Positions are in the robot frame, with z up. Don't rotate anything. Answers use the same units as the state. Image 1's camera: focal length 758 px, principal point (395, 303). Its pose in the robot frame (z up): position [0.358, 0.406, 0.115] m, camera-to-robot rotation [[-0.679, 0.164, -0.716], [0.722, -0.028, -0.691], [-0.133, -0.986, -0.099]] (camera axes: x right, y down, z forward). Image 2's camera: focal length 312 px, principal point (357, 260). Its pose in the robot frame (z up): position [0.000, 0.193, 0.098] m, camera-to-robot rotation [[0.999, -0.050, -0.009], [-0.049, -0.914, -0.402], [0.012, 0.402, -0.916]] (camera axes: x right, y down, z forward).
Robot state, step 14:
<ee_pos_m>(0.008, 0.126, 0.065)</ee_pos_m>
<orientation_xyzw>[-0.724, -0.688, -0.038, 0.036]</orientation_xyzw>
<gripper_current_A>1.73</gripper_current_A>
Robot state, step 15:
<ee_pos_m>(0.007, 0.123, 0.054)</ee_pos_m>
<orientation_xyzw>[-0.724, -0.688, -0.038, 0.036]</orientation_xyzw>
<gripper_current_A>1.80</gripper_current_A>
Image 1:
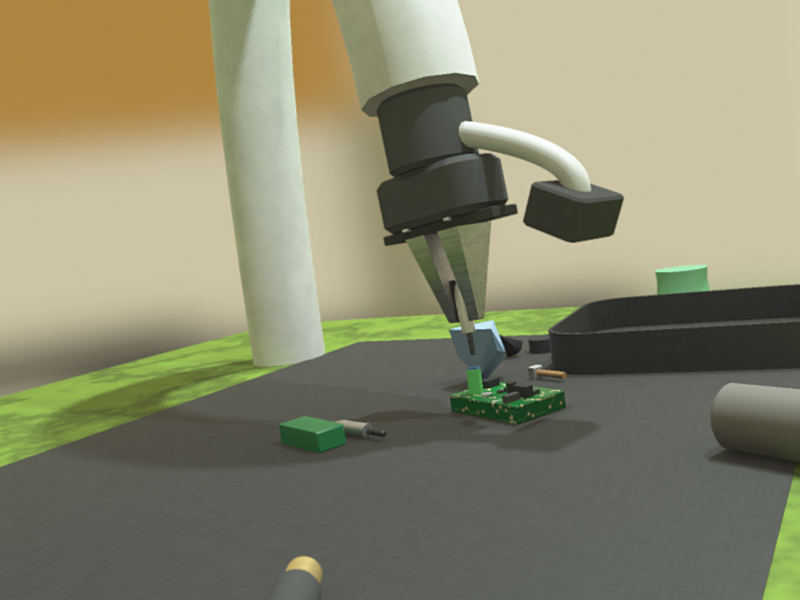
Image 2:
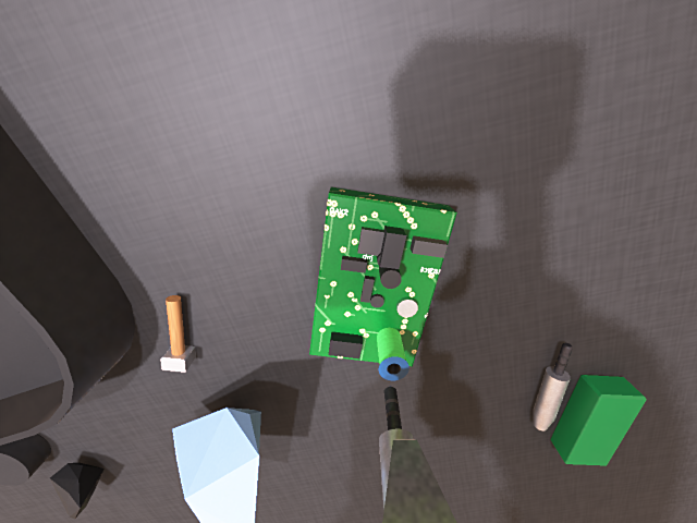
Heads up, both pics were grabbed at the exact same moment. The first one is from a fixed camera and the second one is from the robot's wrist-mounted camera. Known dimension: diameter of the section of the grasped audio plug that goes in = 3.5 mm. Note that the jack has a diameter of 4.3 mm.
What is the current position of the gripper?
(0.007, 0.123, 0.054)
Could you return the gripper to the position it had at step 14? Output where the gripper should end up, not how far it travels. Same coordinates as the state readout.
(0.008, 0.126, 0.065)
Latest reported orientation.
[-0.724, -0.688, -0.038, 0.036]
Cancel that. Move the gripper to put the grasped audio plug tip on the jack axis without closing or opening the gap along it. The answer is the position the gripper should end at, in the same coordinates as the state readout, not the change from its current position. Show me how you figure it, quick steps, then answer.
Now at (0.007, 0.123, 0.054)
Move by (0.002, 0.000, 0.000)
x: 0.007 + 0.002 = 0.009
y: 0.123 + 0.000 = 0.123
z: 0.054 + 0.000 = 0.054
Answer: (0.009, 0.123, 0.054)
